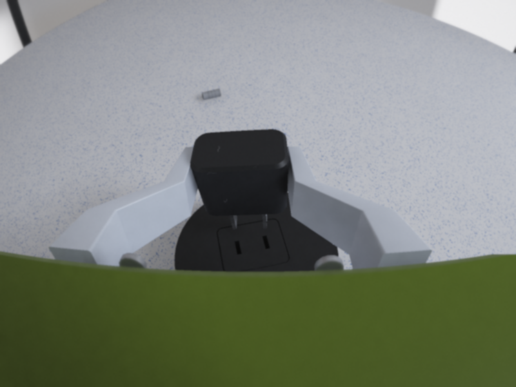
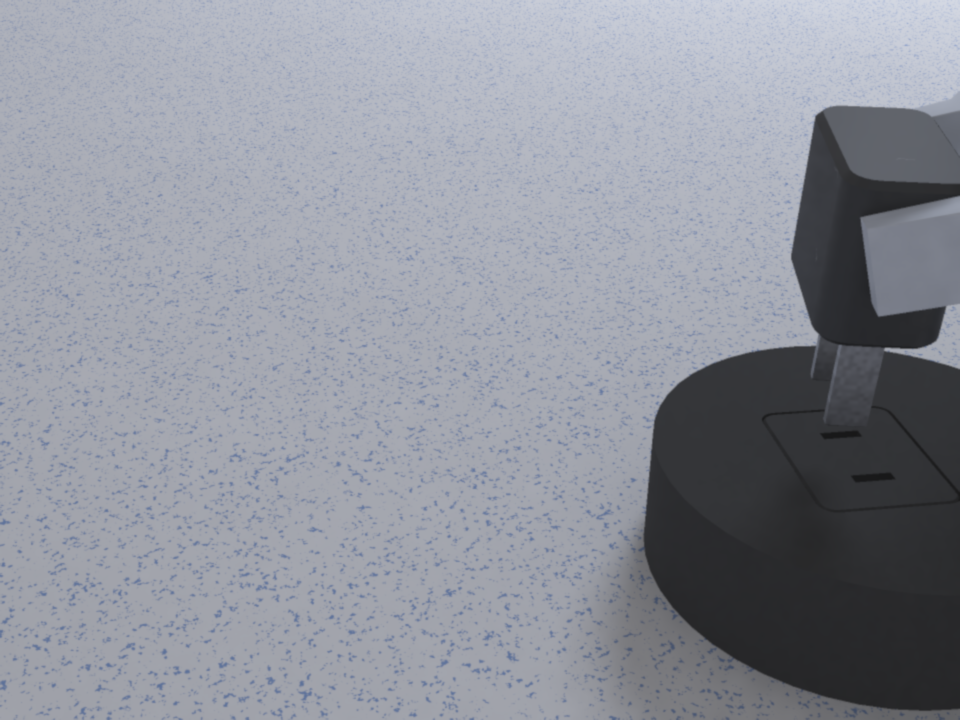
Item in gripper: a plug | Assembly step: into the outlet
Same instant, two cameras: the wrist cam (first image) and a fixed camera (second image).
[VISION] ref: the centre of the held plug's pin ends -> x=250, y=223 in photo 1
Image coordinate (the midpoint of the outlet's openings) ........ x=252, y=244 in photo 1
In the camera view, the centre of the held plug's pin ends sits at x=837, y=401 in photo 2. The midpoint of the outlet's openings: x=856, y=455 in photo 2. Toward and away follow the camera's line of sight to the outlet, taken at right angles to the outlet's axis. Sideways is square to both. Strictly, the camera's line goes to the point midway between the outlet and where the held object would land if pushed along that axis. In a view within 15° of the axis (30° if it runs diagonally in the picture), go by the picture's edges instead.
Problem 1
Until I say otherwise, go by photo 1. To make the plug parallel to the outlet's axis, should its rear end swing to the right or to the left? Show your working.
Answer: Tip at x=250, y=223
30 mm back along its center line: x=243, y=176
If it were straight, that would be at x=248, y=175
The difference has a component of 5.5 px to the left
At about 2.94 px/mm, that's 5.5 / 2.94 = 1.9 mm
Its rear end leans asin(1.9 / 30) = 4° that way, so its tip points to the right
Final answer: Right
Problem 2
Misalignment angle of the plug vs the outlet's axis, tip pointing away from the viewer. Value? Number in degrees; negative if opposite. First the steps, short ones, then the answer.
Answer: Tip at x=250, y=223
30 mm back along its center line: x=243, y=176
If it were straight, that would be at x=248, y=175
The difference has a component of 0.7 px toward the viewer
At about 2.2 px/mm, that's 0.7 / 2.2 = 0.3 mm
Its rear end leans asin(0.3 / 30) = 1° that way, so its tip points away from the viewer
Final answer: 1
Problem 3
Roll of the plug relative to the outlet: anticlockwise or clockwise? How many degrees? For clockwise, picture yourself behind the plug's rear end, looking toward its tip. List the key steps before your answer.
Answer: Across its tip, its midline runs from x=233, y=223 to x=266, y=222
Matched to the outlet, that would run from x=233, y=226 to x=266, y=219
So it's rolled about 12° clockwise
Final answer: 12 degrees clockwise
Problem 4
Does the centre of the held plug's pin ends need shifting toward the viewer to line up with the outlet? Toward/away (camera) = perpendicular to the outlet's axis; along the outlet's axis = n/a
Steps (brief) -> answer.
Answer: Photo 1: tip at x=250, y=223, outlet at x=252, y=244
Photo 2: tip at x=837, y=401, outlet at x=856, y=455
Let g be the gap along the axis, d the offset away from photo 1's camera, and s the offset to the right in photo 1
s ≈ -0.6 mm
In photo 1 it looks 9.3 mm out along the axis: 0.47 g + 0.88 d = 9.3
In photo 2 it looks 7.8 mm out along the axis: 0.85 g - 0.17 d + 0.5 s = 7.8
Solving: g = 10.5 mm, d = 4.9 mm
Final answer: Yes
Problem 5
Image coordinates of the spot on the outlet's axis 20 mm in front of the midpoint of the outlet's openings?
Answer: x=251, y=220
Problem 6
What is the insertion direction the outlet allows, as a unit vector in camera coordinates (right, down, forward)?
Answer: [0.00, 0.62, 0.78]
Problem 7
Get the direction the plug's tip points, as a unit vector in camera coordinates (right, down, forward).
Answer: [0.06, 0.61, 0.79]
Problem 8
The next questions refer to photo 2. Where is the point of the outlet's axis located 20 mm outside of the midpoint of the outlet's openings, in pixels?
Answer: x=877, y=348
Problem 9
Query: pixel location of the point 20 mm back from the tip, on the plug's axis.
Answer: x=860, y=291
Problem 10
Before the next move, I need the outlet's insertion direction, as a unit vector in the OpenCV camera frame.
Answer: [-0.01, 0.88, 0.48]
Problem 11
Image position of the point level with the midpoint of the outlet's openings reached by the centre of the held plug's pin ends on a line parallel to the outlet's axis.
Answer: x=827, y=456
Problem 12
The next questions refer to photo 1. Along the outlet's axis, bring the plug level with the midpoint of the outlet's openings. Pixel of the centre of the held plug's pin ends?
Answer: x=250, y=235
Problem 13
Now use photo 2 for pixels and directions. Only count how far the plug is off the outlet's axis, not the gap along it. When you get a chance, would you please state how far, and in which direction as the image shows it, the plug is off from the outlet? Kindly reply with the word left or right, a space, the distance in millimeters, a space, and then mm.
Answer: left 4.5 mm
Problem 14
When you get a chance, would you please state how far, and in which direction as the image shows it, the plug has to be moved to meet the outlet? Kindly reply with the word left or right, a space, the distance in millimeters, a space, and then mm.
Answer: right 4.5 mm
